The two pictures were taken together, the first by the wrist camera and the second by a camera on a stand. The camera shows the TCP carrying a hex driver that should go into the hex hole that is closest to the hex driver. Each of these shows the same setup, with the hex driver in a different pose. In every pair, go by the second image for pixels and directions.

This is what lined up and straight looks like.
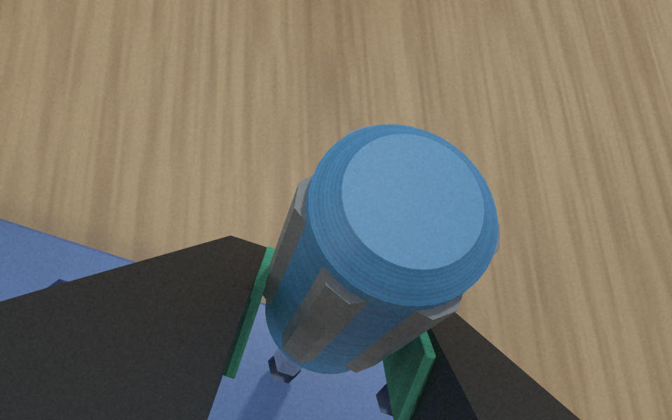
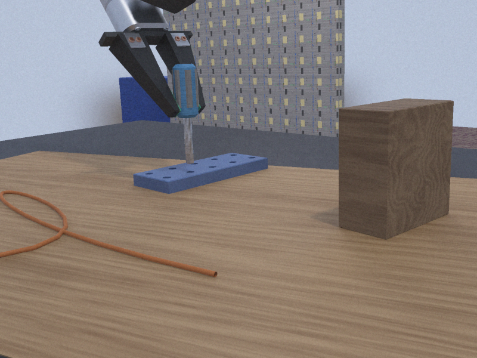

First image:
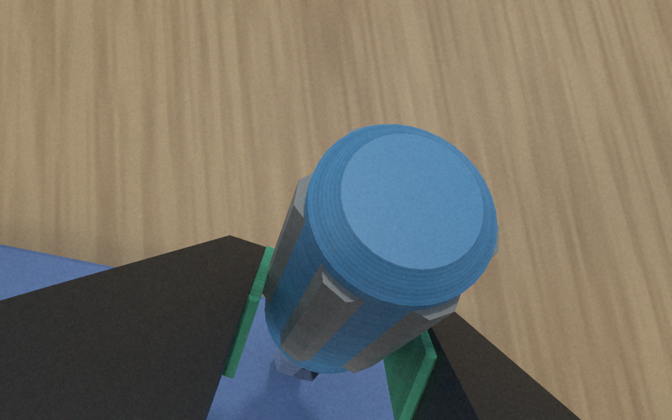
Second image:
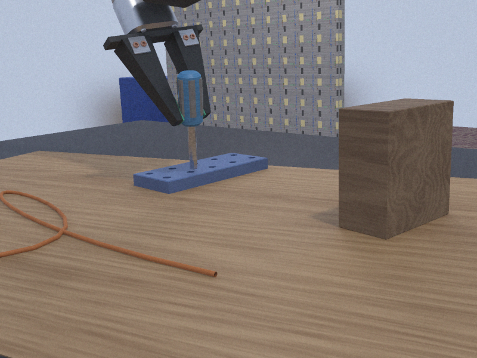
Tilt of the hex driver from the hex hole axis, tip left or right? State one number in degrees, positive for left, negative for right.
0

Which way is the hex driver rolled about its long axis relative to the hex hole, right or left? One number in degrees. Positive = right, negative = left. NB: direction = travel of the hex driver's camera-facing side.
-7

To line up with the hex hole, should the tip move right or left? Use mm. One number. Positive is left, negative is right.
3.4

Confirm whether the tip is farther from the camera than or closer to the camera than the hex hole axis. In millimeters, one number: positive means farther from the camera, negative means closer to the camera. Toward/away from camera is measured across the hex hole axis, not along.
2.9

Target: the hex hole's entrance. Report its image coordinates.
(190, 171)
